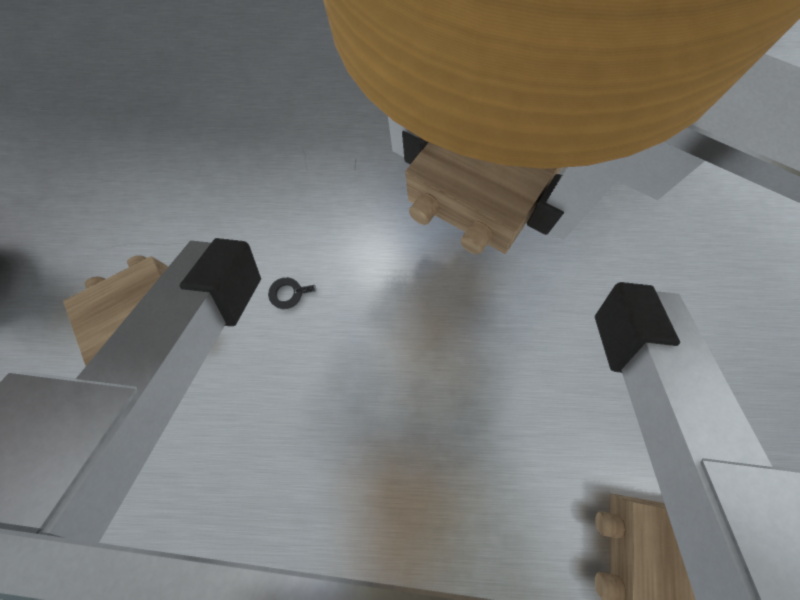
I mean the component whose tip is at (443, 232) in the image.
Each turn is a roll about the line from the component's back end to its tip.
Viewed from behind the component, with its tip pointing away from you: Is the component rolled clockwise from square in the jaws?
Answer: Yes

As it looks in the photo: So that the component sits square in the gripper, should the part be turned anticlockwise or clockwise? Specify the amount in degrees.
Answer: Clockwise, 3.2 degrees
